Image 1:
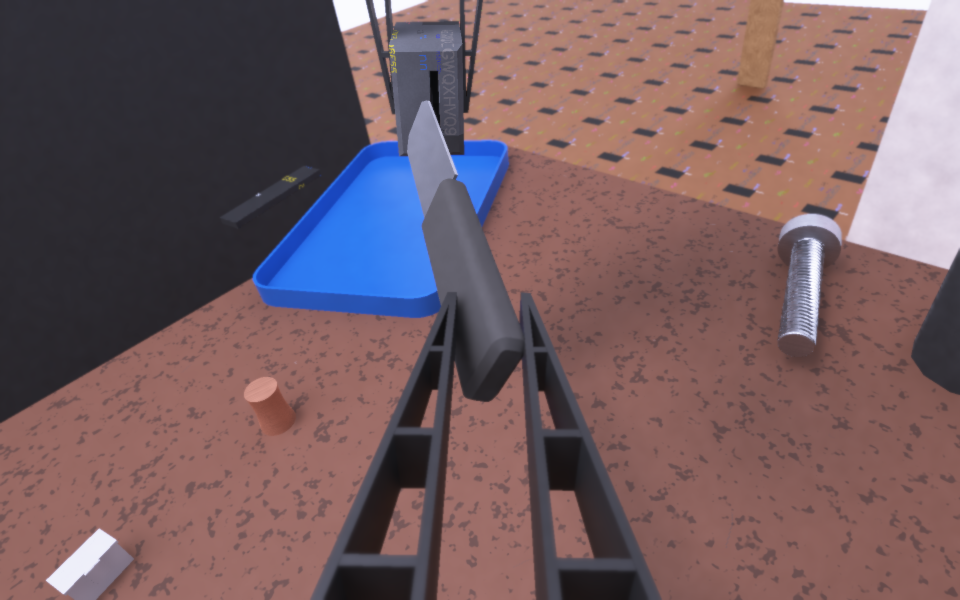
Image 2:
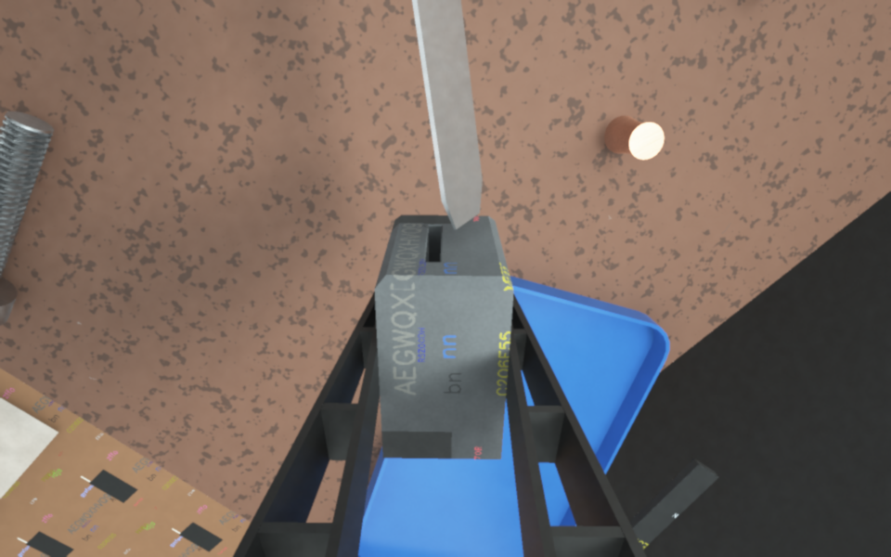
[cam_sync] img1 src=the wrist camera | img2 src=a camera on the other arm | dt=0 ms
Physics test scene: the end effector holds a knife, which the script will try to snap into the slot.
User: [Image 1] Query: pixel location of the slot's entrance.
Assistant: [435, 103]
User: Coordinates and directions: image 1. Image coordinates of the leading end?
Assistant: [415, 119]
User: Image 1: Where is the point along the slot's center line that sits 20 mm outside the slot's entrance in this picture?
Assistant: [434, 119]
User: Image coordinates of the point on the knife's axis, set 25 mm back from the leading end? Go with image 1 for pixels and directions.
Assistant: [423, 145]
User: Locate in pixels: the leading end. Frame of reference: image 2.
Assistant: [467, 220]
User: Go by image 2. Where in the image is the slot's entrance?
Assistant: [434, 241]
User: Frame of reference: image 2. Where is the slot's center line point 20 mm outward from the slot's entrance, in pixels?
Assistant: [434, 161]
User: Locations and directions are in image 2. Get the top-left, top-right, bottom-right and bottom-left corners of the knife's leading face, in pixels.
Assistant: [454, 229], [477, 213], [479, 213], [456, 229]
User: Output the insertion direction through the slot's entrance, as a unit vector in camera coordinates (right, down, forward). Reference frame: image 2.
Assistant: [-0.01, 0.91, 0.41]
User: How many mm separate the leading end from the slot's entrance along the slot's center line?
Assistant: 3.8 mm
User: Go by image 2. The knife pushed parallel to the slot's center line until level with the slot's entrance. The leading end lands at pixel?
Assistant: [467, 234]
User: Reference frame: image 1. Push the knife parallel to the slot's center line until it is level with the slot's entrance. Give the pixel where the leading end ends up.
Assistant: [415, 116]
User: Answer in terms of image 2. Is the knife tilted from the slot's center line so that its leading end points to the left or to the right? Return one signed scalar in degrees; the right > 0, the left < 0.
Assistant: 9
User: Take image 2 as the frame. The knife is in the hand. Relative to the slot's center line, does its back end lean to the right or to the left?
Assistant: Left
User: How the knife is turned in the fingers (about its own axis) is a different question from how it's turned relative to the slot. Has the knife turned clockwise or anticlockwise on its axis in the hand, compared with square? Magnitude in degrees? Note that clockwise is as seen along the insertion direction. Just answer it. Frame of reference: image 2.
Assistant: 25 degrees clockwise
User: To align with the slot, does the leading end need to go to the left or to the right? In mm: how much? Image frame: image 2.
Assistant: 8.4 mm left
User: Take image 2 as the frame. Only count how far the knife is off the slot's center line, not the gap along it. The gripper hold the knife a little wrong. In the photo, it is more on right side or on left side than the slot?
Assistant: Right side
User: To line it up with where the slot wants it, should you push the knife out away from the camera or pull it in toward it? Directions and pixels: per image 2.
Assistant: Pull in
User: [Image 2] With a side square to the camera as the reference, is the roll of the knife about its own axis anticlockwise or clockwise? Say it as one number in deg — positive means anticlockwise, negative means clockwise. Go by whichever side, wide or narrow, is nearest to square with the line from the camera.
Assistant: -24
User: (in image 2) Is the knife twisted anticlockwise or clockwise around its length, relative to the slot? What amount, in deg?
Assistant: 25 degrees clockwise
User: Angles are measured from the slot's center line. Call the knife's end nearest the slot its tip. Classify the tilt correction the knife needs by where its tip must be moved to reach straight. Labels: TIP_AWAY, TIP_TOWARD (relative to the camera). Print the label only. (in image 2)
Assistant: TIP_AWAY
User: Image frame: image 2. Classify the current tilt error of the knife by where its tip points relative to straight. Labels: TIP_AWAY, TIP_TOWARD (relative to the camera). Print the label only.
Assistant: TIP_TOWARD
